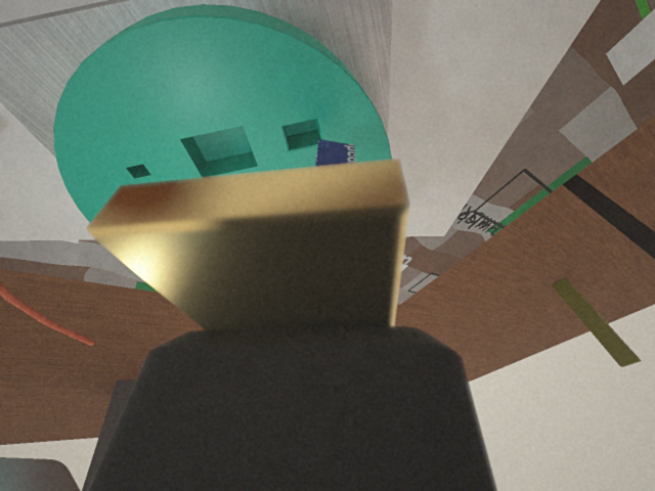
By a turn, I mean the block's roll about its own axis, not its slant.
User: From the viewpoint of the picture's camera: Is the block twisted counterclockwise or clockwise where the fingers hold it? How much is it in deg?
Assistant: 17° clockwise
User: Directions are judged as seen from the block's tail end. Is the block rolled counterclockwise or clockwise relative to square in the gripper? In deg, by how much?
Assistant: 17° clockwise
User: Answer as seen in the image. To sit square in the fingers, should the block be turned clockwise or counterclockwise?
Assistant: counterclockwise
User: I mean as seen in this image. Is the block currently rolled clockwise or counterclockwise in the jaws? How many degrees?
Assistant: 17° clockwise
